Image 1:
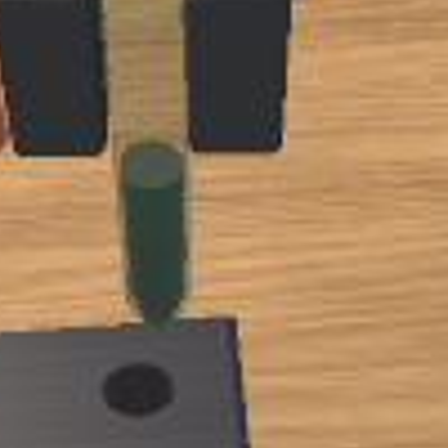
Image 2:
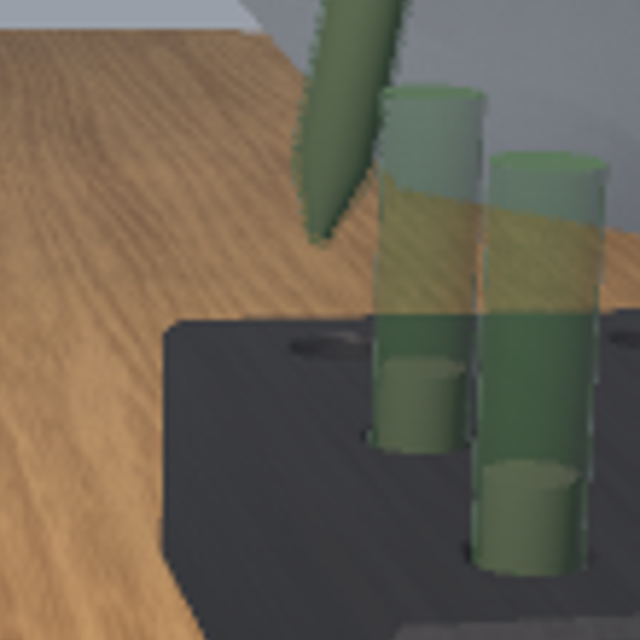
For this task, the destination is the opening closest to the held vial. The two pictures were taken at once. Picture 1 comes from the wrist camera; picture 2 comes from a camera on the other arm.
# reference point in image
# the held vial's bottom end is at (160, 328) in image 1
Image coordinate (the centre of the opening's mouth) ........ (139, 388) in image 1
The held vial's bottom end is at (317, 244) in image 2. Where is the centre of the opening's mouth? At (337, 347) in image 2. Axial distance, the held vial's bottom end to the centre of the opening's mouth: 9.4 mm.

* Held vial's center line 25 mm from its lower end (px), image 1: (153, 196)
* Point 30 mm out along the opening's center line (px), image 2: (346, 34)
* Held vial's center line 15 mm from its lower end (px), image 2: (348, 91)
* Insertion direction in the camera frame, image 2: [-0.03, 0.95, 0.32]
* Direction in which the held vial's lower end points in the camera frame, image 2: [-0.20, 0.95, 0.25]
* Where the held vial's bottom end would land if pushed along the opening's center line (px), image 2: (314, 338)
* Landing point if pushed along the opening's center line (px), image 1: (164, 379)

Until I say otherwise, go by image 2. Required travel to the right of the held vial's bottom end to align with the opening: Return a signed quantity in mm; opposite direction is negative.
2.2

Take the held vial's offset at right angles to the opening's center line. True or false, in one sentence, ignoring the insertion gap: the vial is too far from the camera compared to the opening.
True, it is too far from the camera.

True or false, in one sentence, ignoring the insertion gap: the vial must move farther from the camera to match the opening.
False, it must not move farther from the camera.

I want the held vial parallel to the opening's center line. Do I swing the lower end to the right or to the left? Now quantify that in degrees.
9.9° right

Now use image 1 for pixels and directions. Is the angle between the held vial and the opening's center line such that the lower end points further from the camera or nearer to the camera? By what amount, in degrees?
10.6° further

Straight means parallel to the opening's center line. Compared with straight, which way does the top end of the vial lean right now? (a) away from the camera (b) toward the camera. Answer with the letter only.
b
